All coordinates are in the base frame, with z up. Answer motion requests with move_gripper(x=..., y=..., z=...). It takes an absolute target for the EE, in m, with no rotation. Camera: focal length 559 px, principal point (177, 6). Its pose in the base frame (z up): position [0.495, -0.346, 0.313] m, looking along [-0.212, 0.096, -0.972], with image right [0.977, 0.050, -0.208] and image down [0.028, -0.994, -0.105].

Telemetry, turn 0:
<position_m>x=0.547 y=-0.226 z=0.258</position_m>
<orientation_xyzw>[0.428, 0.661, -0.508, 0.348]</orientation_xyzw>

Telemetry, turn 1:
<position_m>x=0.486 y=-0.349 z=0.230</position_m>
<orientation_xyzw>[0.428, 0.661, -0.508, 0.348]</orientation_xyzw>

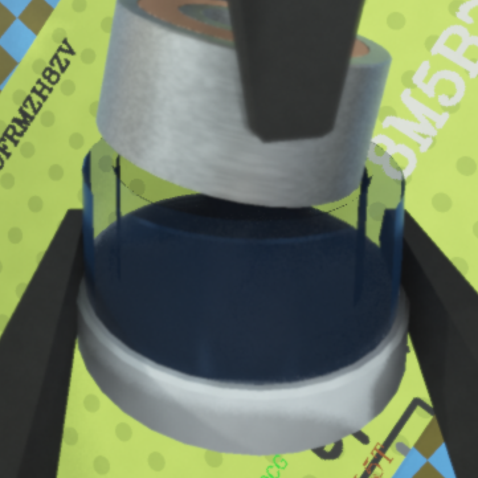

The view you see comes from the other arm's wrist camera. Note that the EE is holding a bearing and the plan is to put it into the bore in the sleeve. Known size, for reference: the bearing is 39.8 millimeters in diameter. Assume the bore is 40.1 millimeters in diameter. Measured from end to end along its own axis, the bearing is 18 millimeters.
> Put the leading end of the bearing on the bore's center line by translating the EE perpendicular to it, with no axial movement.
move_gripper(x=0.487, y=-0.348, z=0.224)

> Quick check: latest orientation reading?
[0.428, 0.661, -0.508, 0.348]

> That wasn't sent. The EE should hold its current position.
move_gripper(x=0.486, y=-0.349, z=0.230)
